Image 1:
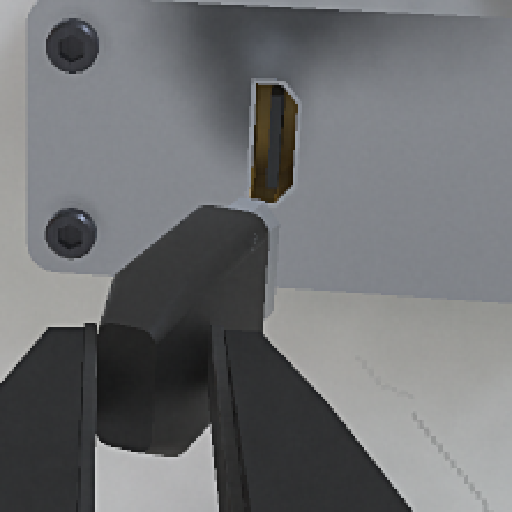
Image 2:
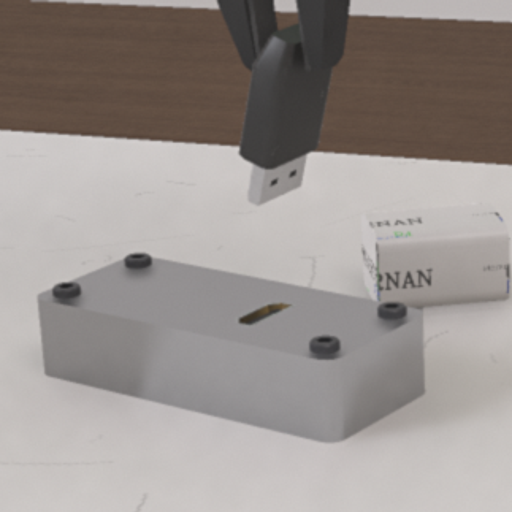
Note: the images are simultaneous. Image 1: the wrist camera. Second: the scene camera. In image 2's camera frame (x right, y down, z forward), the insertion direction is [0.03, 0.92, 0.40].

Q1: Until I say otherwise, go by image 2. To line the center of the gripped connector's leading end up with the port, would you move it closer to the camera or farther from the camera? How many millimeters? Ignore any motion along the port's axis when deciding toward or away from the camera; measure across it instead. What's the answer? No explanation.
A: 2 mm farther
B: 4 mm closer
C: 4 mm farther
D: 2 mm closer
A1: B

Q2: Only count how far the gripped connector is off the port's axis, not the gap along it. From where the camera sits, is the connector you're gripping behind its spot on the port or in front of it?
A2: Behind
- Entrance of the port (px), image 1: [274, 144]

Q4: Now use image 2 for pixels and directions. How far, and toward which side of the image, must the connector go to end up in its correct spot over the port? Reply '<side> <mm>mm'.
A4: left 3mm
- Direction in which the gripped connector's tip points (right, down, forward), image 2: [-0.18, 0.81, 0.56]

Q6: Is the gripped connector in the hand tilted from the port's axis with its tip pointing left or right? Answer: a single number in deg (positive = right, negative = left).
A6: -12

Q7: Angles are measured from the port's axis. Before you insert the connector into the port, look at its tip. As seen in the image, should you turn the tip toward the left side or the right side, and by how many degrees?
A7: The right side, 12 degrees
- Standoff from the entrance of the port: 24 mm
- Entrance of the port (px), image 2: [262, 313]
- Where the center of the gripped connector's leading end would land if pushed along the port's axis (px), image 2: [277, 307]
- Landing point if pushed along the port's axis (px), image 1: [269, 182]
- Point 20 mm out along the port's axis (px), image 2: [257, 218]
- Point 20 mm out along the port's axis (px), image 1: [264, 206]
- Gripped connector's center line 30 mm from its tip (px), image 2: [295, 54]

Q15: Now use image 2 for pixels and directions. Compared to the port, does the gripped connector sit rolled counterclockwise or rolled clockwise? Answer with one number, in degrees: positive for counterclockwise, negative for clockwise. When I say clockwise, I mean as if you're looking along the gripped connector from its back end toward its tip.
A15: 0
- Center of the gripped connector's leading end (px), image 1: [257, 263]
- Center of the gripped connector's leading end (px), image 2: [271, 192]

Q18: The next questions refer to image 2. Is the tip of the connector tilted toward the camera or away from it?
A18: away

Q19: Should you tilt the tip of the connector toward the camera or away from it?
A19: toward
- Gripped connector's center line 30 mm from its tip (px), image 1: [145, 369]
